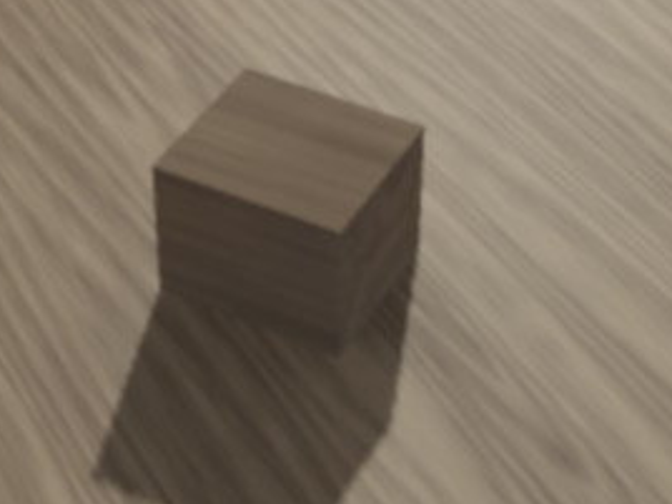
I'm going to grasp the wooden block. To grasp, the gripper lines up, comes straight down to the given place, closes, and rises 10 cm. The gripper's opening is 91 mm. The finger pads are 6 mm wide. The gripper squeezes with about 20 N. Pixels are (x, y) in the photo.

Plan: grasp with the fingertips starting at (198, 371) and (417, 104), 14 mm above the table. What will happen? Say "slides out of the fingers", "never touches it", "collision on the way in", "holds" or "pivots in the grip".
holds
